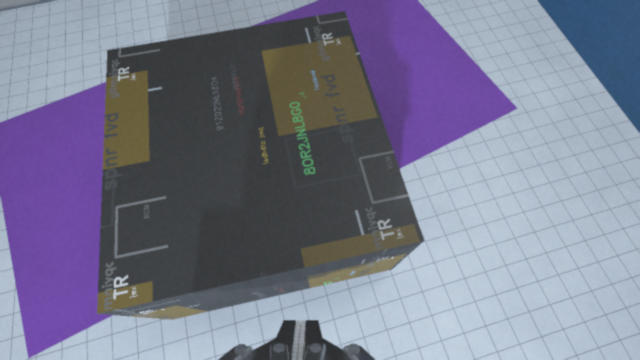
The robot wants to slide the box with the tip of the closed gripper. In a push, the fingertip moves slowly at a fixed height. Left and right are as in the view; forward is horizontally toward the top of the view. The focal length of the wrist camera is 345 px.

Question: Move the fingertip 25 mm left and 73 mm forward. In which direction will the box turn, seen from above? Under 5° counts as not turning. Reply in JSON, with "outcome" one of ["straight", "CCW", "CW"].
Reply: {"outcome": "straight"}
